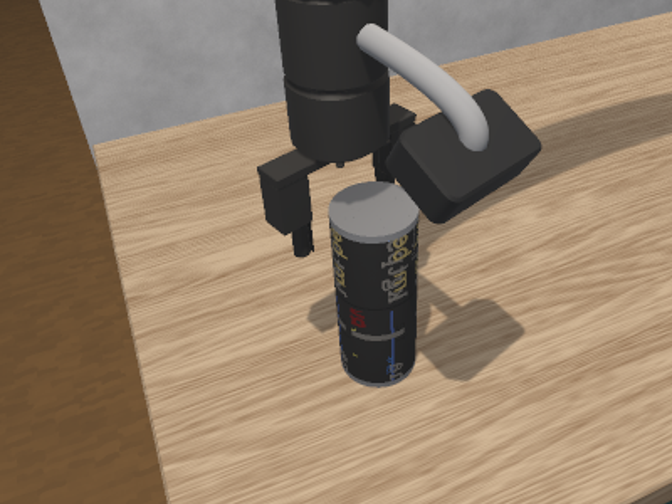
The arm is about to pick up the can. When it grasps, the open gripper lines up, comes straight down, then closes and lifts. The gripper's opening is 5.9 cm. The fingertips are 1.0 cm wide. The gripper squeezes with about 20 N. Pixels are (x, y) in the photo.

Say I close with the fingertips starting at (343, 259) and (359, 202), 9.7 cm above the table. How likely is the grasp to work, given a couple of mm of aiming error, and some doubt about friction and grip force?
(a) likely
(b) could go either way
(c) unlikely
c
